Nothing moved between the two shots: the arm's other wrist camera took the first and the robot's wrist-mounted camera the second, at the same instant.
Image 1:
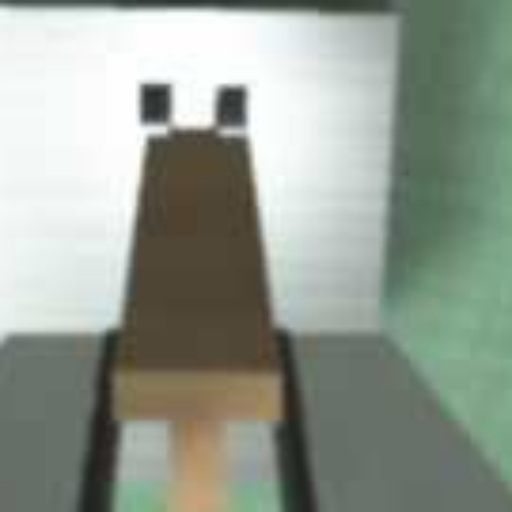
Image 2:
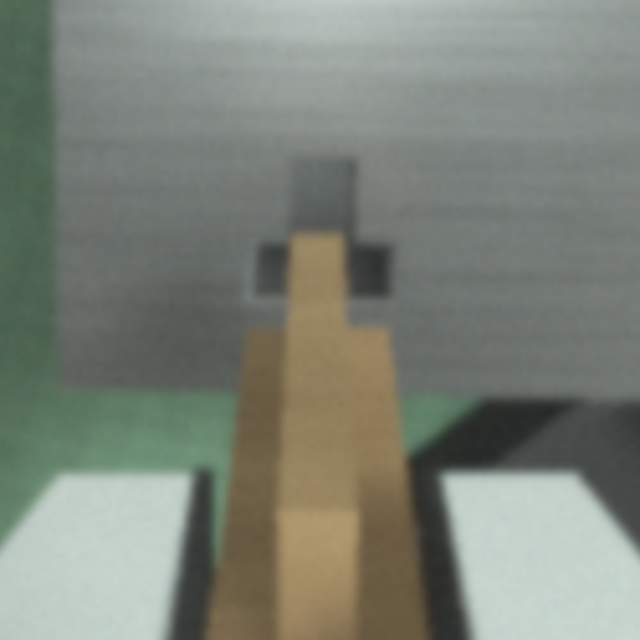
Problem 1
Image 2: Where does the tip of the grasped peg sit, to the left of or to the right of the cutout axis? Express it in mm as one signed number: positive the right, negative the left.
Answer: 0

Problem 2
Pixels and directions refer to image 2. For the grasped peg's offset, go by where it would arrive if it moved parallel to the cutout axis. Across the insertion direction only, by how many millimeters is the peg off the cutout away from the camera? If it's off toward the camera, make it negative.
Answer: +1 mm

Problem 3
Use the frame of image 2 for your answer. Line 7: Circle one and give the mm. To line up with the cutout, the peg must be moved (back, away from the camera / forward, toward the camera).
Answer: Forward, toward the camera, 1 mm
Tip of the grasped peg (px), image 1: (197, 182)
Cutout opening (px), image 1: (193, 135)
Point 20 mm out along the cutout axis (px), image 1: (192, 220)
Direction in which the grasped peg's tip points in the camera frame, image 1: [0.00, -0.24, 0.97]
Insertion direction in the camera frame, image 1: [0.00, -0.24, 0.97]
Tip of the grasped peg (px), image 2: (317, 304)
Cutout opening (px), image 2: (322, 231)
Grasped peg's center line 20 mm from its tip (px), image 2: (317, 433)
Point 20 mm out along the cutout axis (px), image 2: (324, 327)
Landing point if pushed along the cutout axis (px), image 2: (316, 241)
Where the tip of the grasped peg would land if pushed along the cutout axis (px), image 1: (197, 128)

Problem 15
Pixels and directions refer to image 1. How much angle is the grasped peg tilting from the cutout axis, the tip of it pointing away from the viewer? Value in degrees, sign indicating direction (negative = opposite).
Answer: 0.0

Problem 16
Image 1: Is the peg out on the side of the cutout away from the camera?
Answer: No
